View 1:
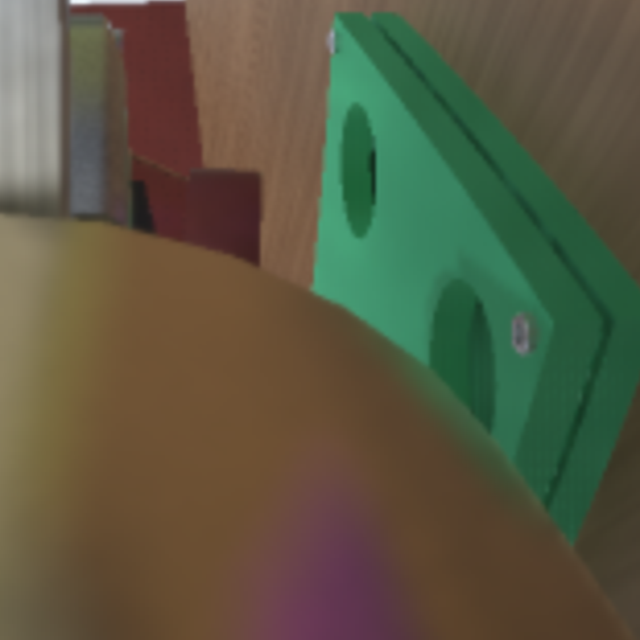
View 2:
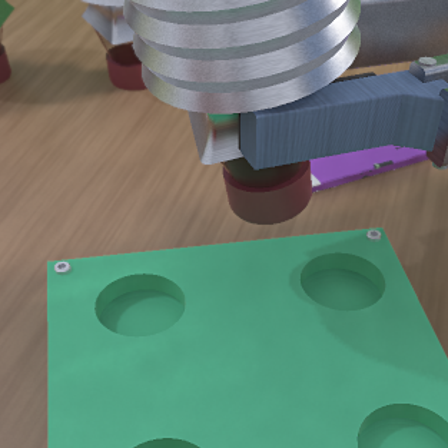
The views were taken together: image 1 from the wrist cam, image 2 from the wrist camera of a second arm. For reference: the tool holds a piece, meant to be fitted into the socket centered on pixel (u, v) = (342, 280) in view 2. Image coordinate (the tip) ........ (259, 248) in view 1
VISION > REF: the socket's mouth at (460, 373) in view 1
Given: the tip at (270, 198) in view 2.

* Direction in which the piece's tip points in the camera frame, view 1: [0.98, 0.04, -0.17]
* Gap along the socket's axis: 30.1 mm
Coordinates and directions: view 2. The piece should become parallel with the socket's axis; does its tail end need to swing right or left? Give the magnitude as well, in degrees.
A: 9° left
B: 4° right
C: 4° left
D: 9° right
D
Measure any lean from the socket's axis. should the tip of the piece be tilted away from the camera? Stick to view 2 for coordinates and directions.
no
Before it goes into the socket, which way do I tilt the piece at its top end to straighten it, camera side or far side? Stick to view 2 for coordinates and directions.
Far side
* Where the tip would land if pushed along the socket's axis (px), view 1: (423, 241)
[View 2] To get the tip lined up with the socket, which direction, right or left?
Right
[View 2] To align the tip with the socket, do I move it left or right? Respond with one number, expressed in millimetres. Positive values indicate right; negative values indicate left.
+27.6
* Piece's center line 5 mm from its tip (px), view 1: (231, 246)
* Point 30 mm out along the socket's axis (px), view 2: (355, 208)
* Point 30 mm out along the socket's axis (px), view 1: (281, 385)
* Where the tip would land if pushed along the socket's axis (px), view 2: (267, 271)
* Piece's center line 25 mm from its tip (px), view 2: (260, 125)
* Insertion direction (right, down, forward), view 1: [1.00, -0.04, -0.02]
